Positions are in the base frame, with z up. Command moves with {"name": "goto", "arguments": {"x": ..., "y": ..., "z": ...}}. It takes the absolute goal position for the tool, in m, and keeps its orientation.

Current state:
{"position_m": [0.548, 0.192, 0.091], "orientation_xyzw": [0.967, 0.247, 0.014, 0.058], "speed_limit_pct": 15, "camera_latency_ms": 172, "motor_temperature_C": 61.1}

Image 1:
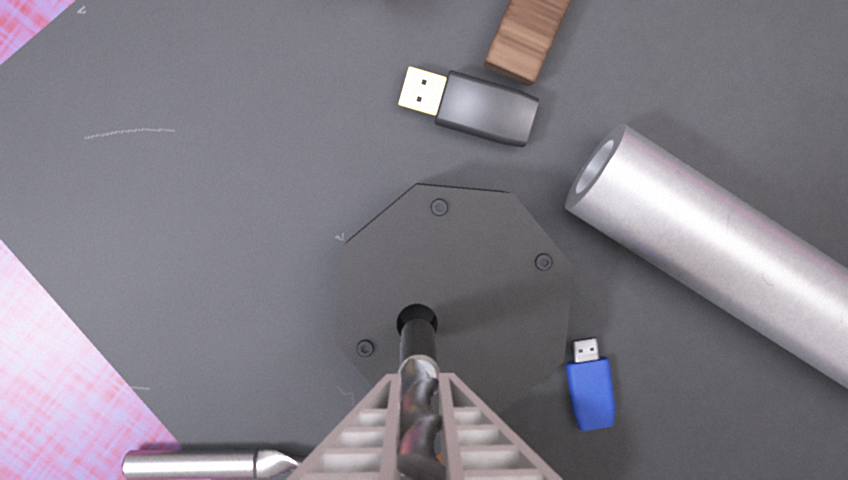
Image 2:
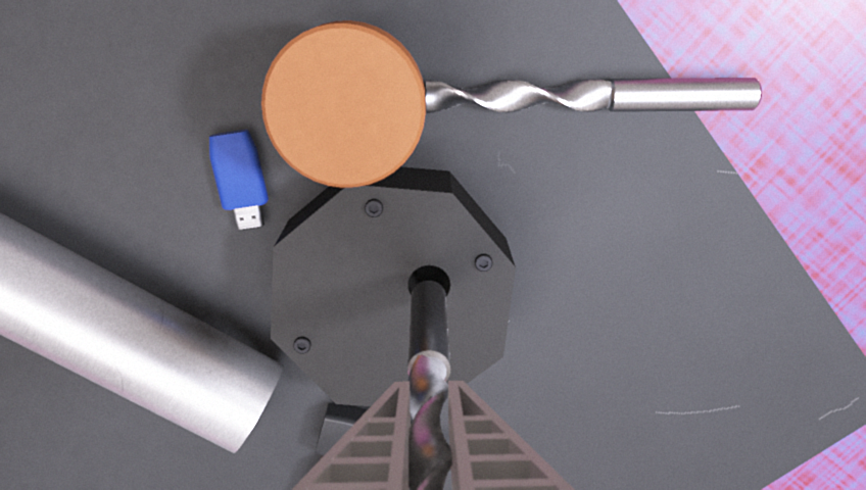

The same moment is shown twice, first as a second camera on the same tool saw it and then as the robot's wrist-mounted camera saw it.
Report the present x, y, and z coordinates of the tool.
[0.548, 0.192, 0.091]
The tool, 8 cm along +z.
{"name": "goto", "arguments": {"x": 0.548, "y": 0.192, "z": 0.171}}
